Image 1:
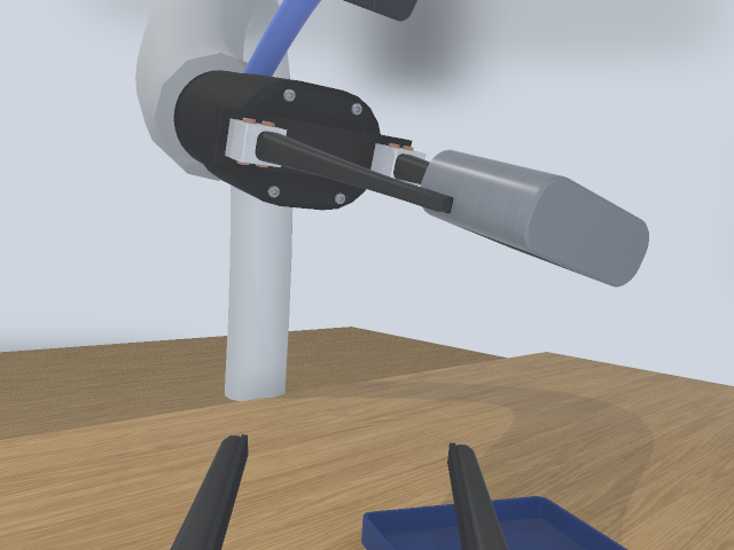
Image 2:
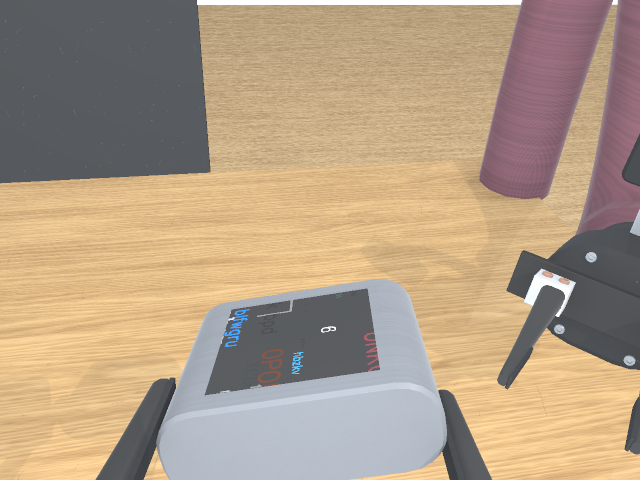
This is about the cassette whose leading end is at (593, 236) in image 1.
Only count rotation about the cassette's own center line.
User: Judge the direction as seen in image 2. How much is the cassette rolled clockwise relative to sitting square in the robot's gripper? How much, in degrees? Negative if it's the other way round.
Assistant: -12.5

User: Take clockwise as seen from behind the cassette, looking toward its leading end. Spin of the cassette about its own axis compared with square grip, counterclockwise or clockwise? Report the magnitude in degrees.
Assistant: counterclockwise, 12.5°

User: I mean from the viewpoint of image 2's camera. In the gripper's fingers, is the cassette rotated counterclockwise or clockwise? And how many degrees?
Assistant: counterclockwise, 12.5°

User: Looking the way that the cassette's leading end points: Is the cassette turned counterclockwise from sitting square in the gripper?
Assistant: yes
